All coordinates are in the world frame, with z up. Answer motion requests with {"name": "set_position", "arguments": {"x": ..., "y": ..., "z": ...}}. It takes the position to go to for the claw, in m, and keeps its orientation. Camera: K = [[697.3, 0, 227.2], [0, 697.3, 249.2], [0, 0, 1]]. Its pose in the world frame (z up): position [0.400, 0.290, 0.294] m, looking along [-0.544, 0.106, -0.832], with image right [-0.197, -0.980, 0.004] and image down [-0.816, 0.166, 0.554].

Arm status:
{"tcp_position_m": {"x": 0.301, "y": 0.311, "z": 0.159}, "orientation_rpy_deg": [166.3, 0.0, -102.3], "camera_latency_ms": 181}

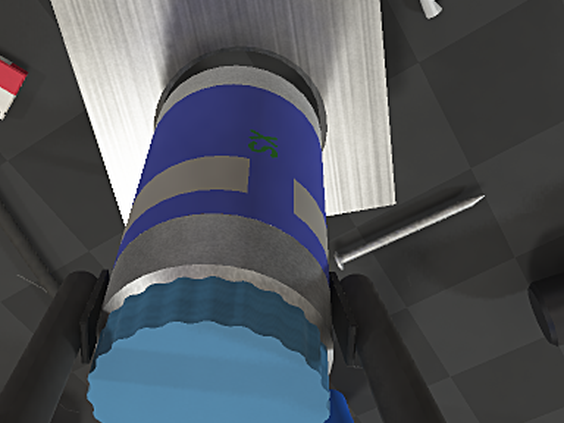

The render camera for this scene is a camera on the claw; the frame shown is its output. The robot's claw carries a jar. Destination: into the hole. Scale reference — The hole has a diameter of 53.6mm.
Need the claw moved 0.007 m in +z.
{"name": "set_position", "arguments": {"x": 0.301, "y": 0.311, "z": 0.166}}
